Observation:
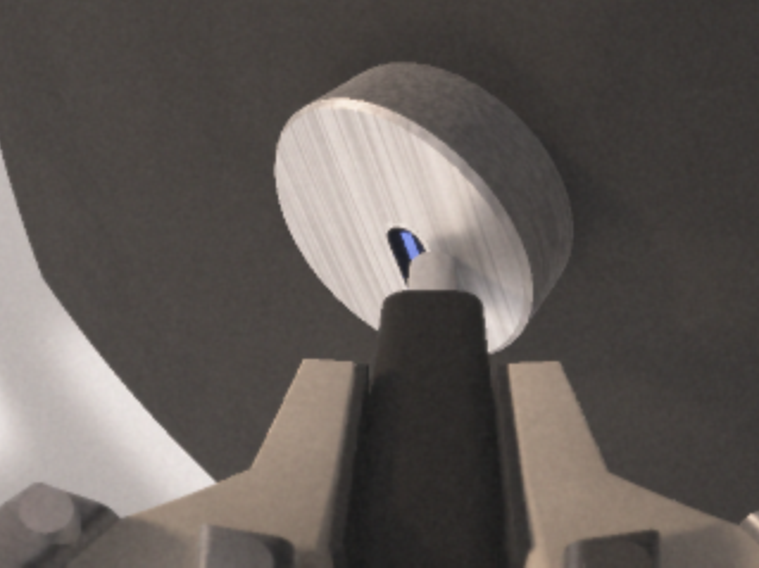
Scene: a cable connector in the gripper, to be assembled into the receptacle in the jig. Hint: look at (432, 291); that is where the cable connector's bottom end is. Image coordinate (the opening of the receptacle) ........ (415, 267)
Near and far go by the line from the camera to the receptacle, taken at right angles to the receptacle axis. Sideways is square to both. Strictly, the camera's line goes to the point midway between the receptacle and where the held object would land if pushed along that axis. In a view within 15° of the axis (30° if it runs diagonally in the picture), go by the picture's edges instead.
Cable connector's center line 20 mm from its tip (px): (431, 392)
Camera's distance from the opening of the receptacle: 9.3 cm
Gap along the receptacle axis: 2.4 mm
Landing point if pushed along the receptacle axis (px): (442, 280)
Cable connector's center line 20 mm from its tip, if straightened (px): (342, 383)
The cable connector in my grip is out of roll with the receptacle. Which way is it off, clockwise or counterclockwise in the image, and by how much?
Clockwise, by 18.7°.
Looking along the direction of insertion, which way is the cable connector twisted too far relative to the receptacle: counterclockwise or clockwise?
clockwise
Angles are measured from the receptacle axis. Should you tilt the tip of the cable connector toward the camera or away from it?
toward
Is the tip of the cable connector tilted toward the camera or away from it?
away
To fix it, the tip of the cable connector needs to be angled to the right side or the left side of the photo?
It needs to be angled to the right side.
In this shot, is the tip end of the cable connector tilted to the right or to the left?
It's tilted to the left.
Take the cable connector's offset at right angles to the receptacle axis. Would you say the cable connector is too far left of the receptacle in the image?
No
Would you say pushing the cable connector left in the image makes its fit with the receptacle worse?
No
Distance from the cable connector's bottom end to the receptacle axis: 4.8 mm
